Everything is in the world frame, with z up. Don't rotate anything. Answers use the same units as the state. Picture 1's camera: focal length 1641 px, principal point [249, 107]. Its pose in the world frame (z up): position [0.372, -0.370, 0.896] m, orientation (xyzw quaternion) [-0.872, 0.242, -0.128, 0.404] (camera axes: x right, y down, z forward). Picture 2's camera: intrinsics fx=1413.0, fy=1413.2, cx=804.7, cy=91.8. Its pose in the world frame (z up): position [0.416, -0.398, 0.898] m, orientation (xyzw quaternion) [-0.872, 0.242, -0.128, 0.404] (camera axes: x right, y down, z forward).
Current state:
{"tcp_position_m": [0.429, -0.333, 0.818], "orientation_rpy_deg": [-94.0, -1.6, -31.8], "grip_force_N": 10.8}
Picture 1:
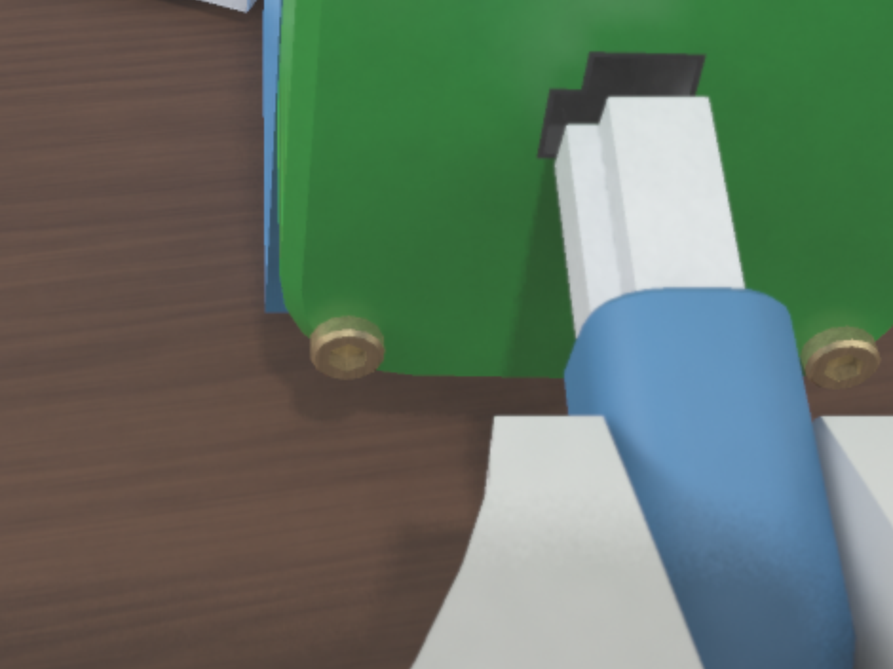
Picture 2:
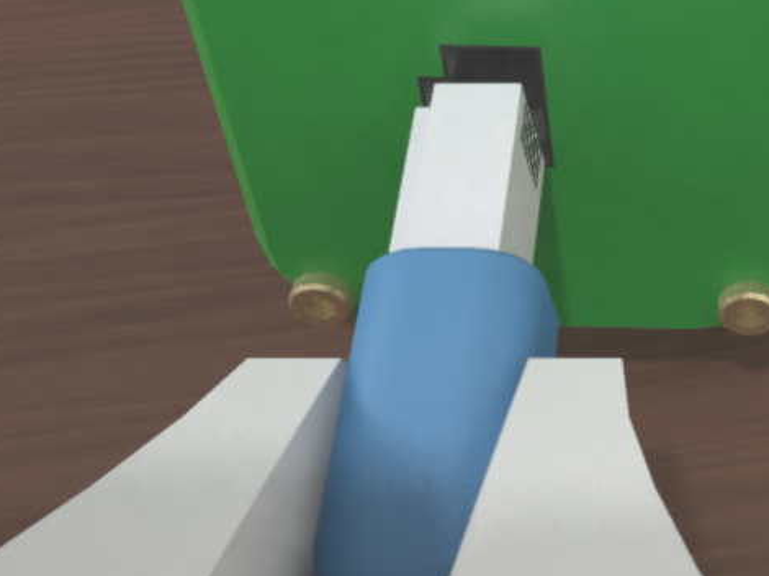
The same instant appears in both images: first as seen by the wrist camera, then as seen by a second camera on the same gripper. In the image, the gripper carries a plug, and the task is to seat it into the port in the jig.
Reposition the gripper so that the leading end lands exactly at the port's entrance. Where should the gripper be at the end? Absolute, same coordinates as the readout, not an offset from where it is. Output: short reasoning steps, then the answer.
Now at [0.429, -0.333, 0.818]
Move by [0.001, 0.002, -0.001]
x: 0.429 + 0.001 = 0.430
y: -0.333 + 0.002 = -0.331
z: 0.818 - 0.001 = 0.817
Answer: [0.430, -0.331, 0.817]
